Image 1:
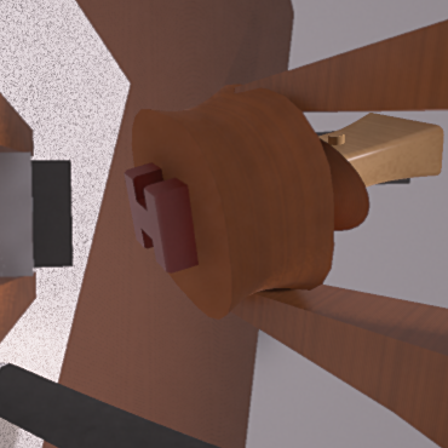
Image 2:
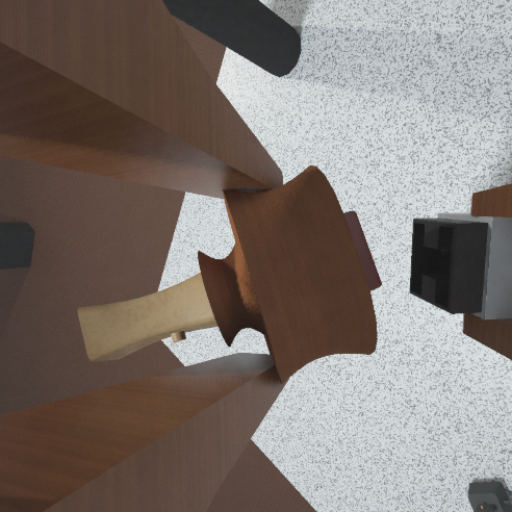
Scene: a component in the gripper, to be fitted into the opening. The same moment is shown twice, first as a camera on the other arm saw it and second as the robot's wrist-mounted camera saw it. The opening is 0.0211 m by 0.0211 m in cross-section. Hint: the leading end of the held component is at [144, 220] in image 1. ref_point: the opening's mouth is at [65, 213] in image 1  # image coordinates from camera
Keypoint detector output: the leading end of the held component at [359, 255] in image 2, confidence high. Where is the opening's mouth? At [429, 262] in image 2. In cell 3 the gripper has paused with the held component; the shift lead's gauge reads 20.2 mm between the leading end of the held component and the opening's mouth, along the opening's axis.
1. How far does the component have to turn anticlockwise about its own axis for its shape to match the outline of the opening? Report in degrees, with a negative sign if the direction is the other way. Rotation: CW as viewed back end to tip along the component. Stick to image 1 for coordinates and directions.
-21.0
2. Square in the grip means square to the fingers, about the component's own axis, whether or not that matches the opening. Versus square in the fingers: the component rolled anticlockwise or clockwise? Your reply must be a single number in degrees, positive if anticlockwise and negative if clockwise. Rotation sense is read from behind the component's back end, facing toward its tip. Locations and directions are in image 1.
9.8
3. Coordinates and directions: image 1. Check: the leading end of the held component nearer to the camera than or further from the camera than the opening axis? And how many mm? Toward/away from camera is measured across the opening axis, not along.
1.6 mm further
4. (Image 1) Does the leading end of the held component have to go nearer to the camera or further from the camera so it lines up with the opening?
nearer
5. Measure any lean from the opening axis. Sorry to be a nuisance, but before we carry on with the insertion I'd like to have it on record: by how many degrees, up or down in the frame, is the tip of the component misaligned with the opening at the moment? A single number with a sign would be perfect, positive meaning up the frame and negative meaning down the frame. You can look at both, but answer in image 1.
-15.3°
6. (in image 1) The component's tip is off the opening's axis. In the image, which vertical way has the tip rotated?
Down
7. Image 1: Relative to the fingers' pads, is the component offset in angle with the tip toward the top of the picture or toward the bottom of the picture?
down
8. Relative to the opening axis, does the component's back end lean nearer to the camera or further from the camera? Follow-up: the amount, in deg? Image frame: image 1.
0.4° nearer
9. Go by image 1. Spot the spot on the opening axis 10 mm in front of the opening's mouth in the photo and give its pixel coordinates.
[105, 212]
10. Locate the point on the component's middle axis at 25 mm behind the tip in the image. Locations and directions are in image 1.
[236, 192]
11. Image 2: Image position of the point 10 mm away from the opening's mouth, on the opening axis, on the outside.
[396, 263]
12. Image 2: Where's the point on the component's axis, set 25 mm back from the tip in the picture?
[273, 282]
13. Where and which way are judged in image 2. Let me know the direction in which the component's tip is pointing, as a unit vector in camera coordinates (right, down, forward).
[0.95, -0.29, 0.13]
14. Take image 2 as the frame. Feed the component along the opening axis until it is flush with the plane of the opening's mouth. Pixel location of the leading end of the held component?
[427, 254]
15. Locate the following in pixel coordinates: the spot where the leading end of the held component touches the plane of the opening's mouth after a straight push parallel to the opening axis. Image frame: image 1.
[64, 221]
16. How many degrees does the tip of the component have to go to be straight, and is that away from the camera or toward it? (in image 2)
2.2°, away from the camera
